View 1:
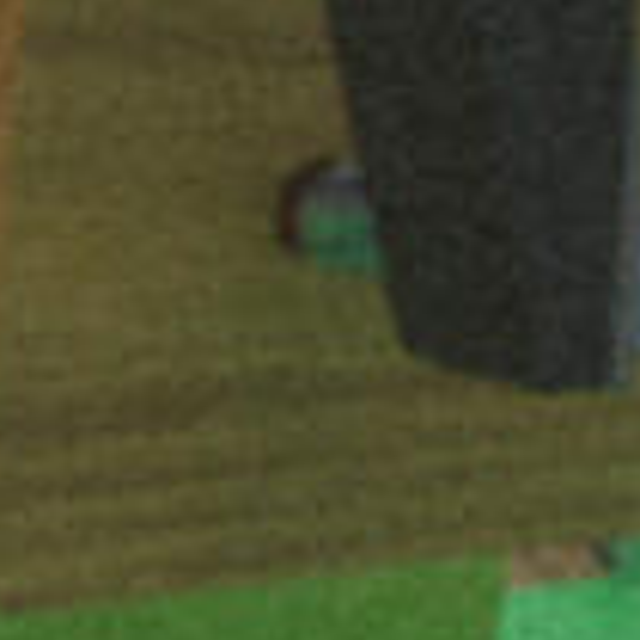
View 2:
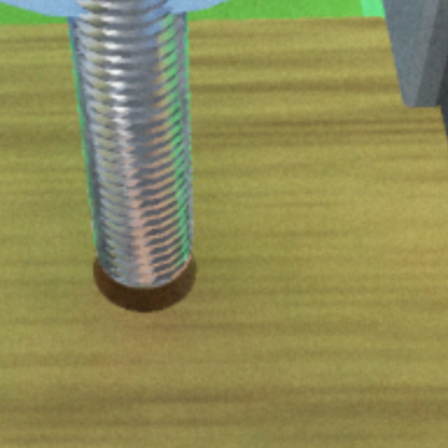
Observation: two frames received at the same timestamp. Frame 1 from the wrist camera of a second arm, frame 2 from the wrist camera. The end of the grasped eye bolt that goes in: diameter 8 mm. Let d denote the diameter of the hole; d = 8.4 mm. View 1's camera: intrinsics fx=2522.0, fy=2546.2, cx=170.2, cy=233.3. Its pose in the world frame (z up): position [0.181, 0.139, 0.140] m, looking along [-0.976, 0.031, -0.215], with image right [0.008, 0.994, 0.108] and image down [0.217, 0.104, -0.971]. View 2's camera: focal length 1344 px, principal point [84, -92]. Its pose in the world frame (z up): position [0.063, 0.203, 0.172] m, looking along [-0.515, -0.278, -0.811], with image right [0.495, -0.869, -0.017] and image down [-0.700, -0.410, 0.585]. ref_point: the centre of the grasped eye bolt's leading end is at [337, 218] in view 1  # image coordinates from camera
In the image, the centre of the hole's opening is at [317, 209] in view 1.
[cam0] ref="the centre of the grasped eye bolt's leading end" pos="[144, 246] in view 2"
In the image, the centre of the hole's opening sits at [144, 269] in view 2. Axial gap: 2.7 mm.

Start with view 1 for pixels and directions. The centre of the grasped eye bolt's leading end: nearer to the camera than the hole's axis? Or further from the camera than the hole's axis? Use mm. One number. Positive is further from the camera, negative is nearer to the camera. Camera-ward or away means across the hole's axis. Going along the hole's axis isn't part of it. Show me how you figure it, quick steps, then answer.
View 1: tip at [337, 218], hole at [317, 209]
View 2: tip at [144, 246], hole at [144, 269]
Let g be the gap along the axis, d the offset away from view 1's camera, and s the offset downward in view 1
s ≈ 0.0 mm
In view 1 it looks 1.7 mm out along the axis: 0.63 g + 0.78 d = 1.7
In view 2 it looks 0.0 mm across the axis (right is positive): -0.95 d + 0.32 s = 0.0
Solving: g = 2.7 mm, d = 0.0 mm
So: 0.0

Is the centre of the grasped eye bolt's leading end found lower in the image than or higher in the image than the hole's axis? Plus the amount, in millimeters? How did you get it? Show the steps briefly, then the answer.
Tip at [337, 218], hole at [317, 209]
Gap along the axis ≈ 2.7 mm
Pushed straight in, it lands at [316, 210]
Its miss has a component of 0.6 px toward the bottom of the picture
Scale that way ≈ 12.96 px/mm
Offset = 0.6 / 12.96 = 0.0 mm
So: 0.0 mm

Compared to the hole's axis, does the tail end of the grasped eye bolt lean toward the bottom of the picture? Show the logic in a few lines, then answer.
Tip at [337, 218]
10 mm back along its center line: [421, 232]
If it were straight, that would be at [417, 250]
The difference has a component of 18.5 px toward the top of the picture
At about 13.69 px/mm, that's 18.5 / 13.69 = 1.4 mm
Its tail end leans asin(1.4 / 10) = 8° that way, so its tip points toward the bottom of the picture
So: no
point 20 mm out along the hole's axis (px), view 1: [480, 275]
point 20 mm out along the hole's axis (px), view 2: [139, 87]
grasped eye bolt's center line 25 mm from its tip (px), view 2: [129, 39]
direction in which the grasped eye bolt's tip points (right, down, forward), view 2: [0.07, 0.72, 0.69]
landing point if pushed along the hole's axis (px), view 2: [144, 269]

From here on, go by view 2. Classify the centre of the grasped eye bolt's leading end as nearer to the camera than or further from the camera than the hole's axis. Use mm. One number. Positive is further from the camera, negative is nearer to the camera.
0.0
